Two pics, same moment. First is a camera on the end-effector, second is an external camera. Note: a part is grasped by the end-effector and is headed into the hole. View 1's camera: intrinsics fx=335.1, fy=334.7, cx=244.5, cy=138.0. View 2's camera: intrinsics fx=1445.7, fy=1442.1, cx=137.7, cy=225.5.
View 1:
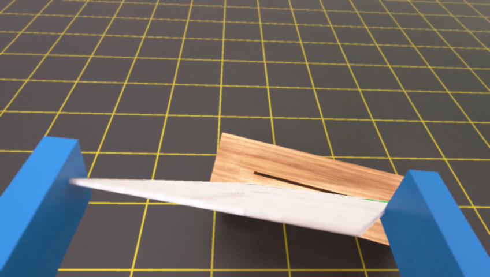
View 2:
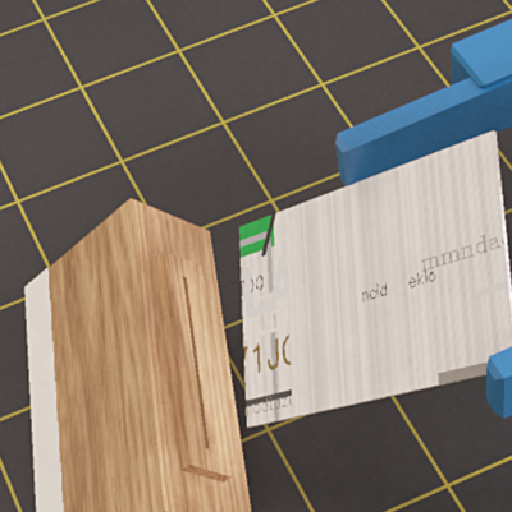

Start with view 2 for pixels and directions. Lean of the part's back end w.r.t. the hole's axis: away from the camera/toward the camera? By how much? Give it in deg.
Toward, 12°
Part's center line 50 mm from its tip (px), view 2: (384, 282)
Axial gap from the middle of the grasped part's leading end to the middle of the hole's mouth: 19.6 mm
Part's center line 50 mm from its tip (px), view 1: (265, 195)
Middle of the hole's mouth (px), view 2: (196, 359)
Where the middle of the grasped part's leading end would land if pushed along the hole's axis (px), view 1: (313, 188)
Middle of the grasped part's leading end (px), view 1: (315, 192)

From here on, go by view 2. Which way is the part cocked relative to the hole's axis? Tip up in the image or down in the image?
Up

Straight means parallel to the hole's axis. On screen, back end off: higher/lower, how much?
Lower, 13°
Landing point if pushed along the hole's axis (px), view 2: (196, 359)
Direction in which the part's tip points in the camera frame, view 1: [0.44, 0.13, 0.89]
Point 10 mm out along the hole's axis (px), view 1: (314, 190)
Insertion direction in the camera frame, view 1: [0.16, 0.06, 0.99]
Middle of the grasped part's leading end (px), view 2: (243, 325)

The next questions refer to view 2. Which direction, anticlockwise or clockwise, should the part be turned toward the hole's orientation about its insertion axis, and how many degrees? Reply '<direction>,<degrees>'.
clockwise,8
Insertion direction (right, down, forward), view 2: [-0.62, 0.51, 0.59]
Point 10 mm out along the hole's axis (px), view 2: (220, 342)
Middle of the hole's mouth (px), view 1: (313, 188)

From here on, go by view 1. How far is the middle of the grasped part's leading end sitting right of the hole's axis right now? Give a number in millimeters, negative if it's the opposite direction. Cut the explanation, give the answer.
0.0
